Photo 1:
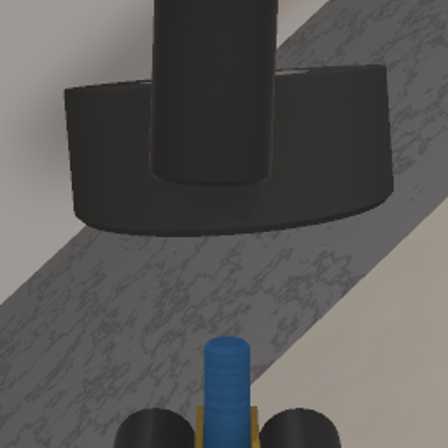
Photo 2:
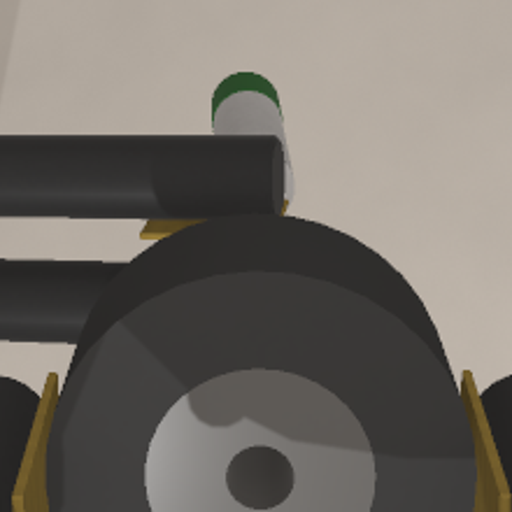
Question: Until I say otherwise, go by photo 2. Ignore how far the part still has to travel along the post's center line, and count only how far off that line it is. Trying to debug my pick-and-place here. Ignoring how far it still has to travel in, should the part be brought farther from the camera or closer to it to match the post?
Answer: Closer

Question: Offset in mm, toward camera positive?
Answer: -0.8 mm

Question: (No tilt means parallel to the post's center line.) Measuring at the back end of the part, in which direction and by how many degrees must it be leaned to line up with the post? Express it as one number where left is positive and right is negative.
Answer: -2°

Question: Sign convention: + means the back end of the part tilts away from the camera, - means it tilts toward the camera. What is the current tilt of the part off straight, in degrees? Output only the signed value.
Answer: -4

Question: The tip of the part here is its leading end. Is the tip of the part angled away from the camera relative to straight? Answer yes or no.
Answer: yes

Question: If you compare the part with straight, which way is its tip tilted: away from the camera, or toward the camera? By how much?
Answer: Away from the camera, 4 degrees

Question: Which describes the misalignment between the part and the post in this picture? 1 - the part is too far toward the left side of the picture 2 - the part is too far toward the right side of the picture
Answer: 1

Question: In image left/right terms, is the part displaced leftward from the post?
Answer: Yes

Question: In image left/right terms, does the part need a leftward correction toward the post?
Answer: No
